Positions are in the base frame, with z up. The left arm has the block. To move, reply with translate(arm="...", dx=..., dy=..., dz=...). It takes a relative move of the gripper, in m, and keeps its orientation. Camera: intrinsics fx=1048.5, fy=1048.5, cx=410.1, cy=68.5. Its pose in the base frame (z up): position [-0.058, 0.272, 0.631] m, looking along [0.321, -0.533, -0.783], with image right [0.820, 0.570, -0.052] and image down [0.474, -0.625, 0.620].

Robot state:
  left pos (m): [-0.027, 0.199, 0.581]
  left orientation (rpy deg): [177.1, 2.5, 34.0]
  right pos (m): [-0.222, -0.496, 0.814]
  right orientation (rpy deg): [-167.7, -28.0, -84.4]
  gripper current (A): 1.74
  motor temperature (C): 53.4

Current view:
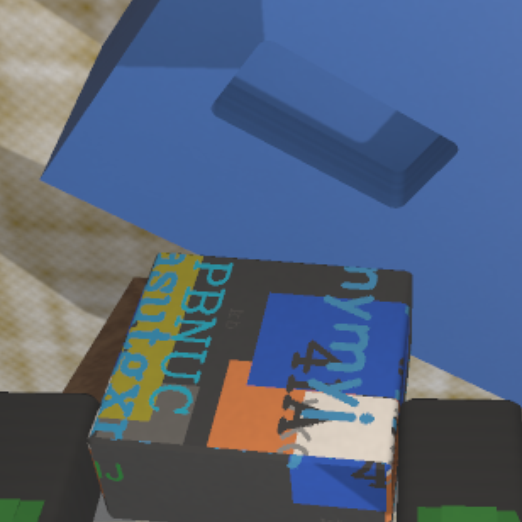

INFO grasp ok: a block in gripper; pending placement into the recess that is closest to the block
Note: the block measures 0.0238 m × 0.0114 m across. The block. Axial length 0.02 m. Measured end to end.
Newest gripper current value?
1.74 A
